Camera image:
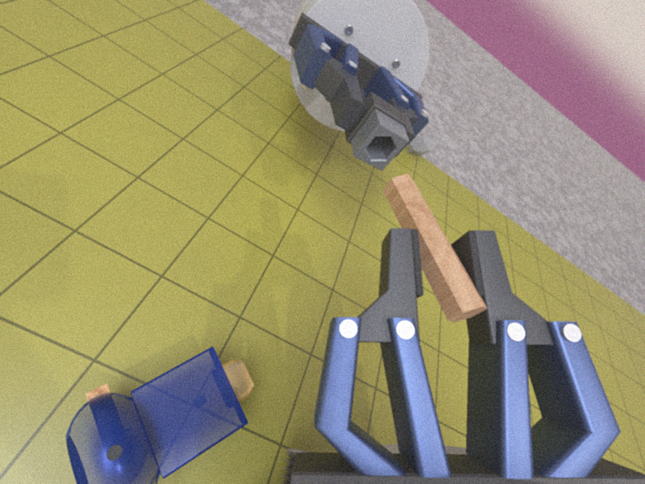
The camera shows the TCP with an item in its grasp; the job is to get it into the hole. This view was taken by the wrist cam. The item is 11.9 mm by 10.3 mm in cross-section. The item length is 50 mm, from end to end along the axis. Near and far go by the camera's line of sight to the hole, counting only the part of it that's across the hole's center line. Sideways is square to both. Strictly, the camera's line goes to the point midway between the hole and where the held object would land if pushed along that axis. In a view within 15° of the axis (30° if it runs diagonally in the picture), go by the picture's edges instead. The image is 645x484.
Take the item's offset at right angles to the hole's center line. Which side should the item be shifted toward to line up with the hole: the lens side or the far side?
the far side

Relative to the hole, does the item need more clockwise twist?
Yes.

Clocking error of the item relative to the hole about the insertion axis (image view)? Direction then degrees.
CCW 9 deg

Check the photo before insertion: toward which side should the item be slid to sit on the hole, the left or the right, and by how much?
The left, 2.5 mm

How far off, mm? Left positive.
-2.5 mm

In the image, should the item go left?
Yes

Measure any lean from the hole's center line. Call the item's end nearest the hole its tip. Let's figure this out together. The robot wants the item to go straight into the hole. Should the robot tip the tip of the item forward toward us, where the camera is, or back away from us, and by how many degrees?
Back away from us, 12 degrees.

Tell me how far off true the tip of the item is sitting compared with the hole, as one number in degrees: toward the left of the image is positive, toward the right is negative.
10°

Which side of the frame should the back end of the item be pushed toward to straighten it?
Left
